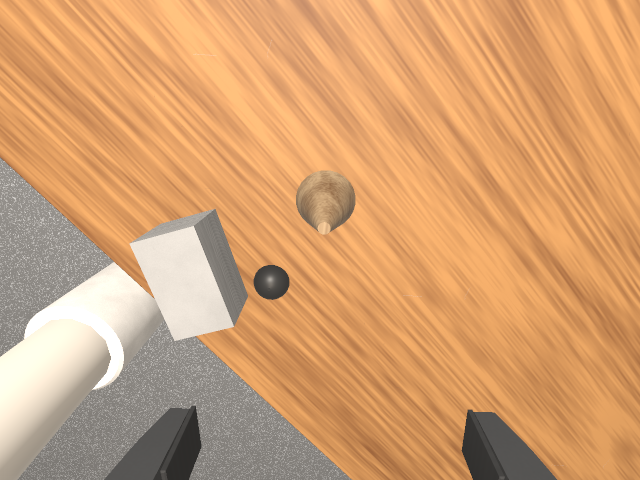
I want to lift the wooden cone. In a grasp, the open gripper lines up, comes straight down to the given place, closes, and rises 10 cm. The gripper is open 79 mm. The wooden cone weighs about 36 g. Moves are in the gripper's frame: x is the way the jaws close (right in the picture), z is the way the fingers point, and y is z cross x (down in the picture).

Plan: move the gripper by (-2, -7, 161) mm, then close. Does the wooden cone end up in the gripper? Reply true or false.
false

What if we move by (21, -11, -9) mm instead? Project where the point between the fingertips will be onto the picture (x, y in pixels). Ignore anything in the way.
(411, 423)

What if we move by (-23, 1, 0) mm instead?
(252, 430)
